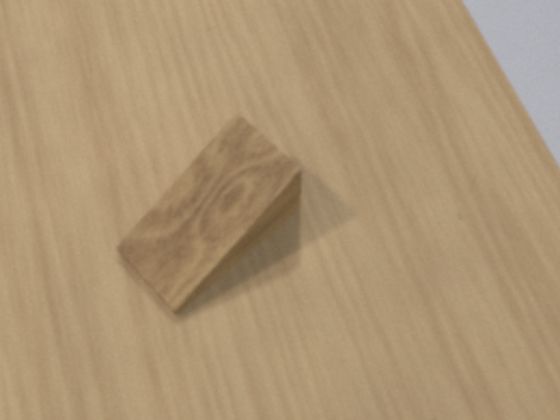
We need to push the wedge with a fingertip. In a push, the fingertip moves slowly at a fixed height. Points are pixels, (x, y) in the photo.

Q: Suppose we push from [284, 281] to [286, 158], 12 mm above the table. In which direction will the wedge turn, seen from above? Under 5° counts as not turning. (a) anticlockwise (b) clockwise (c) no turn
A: a
